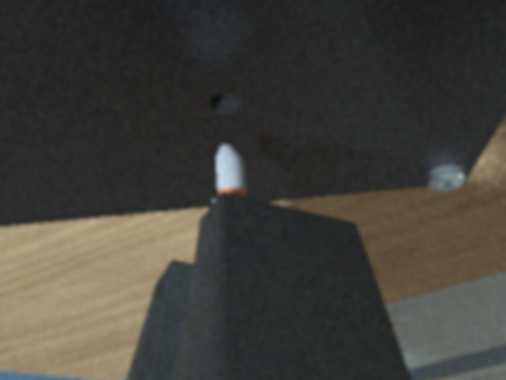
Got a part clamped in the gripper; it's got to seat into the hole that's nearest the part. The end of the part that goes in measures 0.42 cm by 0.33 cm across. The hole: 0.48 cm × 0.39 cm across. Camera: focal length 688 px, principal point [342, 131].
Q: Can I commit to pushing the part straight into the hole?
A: Yes. It's lined up and straight, so guide it straight in.
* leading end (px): [225, 148]
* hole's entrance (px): [222, 104]
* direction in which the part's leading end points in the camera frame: [-0.15, -0.86, 0.48]
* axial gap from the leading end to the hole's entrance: 7 mm
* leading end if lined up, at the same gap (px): [226, 149]
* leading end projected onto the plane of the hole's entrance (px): [222, 103]
